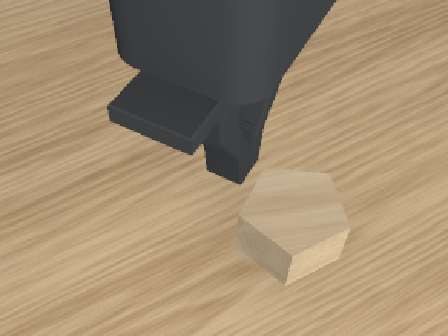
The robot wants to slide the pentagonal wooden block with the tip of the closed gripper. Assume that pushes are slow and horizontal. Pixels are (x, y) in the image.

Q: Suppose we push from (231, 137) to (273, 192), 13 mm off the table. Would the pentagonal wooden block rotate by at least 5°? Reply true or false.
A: false
